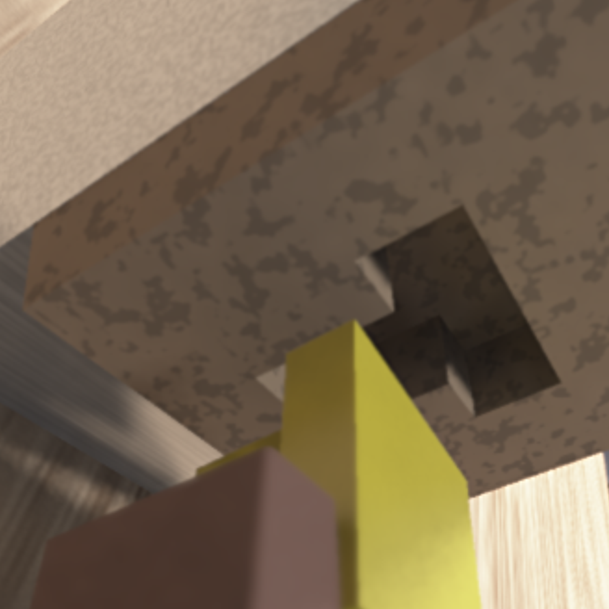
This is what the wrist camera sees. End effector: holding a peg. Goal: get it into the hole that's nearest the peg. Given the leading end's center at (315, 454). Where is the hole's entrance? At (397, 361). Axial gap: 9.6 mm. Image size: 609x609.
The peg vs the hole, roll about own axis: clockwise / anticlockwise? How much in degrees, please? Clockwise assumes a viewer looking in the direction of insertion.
clockwise, 1°
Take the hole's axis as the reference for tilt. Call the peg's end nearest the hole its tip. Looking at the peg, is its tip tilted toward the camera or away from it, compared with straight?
away
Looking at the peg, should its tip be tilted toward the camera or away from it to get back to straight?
toward
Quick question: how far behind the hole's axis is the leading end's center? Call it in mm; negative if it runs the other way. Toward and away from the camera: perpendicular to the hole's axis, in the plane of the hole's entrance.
3.8
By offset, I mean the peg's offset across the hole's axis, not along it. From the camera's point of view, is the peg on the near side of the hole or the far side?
The far side.
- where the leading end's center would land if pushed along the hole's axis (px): (311, 389)
